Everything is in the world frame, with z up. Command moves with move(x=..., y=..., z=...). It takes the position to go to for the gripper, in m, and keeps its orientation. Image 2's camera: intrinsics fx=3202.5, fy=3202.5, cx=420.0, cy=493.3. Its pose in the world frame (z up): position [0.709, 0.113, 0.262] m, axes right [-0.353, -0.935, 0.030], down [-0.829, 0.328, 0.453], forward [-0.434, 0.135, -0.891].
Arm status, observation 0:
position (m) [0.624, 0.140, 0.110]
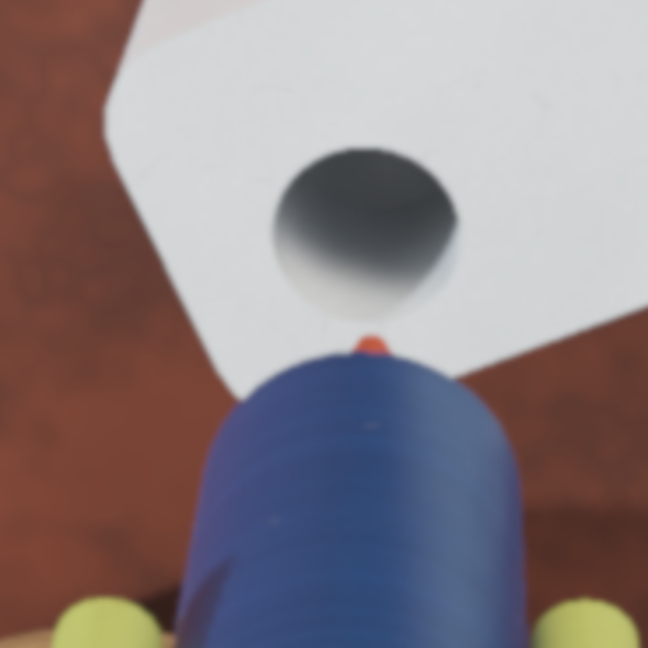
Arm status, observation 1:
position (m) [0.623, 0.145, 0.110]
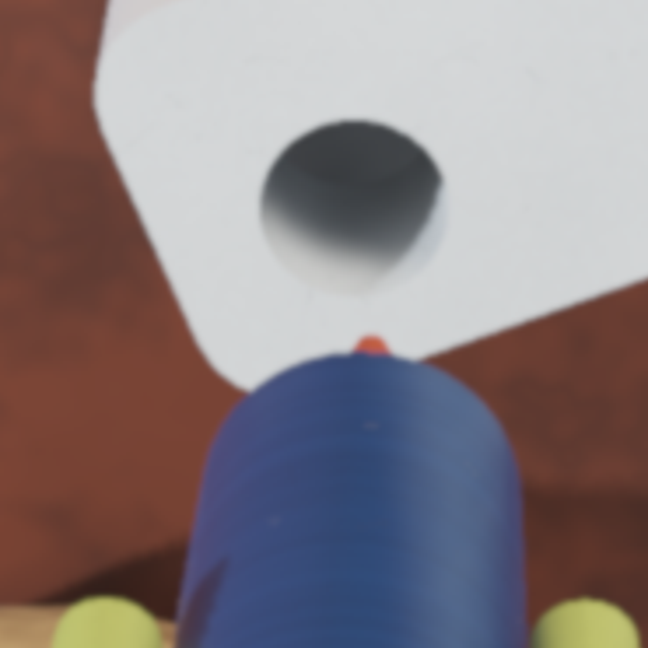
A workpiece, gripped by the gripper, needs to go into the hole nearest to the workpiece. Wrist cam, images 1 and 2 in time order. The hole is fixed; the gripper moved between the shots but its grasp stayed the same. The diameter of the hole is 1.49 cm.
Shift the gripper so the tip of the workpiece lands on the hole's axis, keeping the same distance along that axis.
move(x=0.622, y=0.146, z=0.110)
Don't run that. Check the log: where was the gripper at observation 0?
[0.624, 0.140, 0.110]
